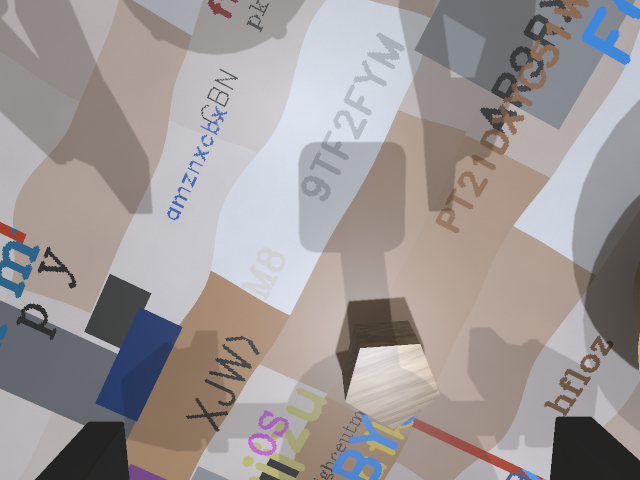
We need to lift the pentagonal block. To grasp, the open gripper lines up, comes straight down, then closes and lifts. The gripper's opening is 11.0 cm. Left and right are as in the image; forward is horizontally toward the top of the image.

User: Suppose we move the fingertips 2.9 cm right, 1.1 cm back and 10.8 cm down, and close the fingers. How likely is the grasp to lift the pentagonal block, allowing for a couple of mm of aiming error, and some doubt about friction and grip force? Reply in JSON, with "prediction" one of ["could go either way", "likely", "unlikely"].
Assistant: {"prediction": "likely"}

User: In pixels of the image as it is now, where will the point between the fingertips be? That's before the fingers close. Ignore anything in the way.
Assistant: [389, 335]

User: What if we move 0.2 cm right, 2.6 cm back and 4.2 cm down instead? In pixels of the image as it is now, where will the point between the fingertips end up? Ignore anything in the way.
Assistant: [341, 449]

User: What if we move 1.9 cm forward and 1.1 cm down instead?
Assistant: [339, 369]
